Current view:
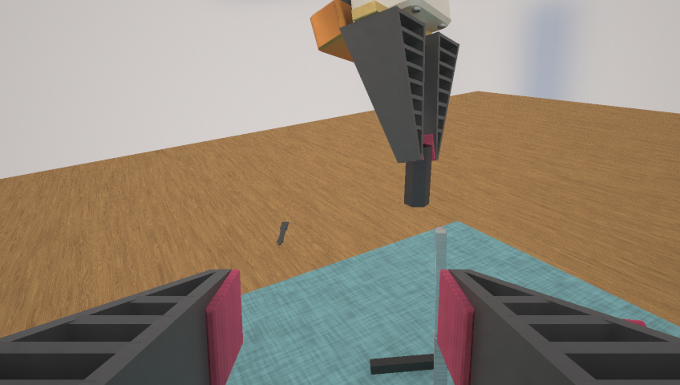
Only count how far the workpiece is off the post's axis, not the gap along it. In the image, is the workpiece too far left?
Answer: Yes

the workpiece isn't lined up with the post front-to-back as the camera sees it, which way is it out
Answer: back, away from the camera

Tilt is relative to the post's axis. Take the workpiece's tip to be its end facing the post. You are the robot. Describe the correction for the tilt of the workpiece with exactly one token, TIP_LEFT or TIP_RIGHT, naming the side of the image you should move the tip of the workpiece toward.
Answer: TIP_RIGHT

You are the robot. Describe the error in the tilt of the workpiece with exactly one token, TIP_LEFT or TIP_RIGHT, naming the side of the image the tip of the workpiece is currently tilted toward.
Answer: TIP_LEFT

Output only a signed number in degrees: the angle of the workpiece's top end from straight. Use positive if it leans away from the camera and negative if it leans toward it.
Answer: 5

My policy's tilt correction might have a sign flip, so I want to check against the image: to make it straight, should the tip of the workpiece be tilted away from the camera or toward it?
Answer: The tip should be tilted away from the camera.
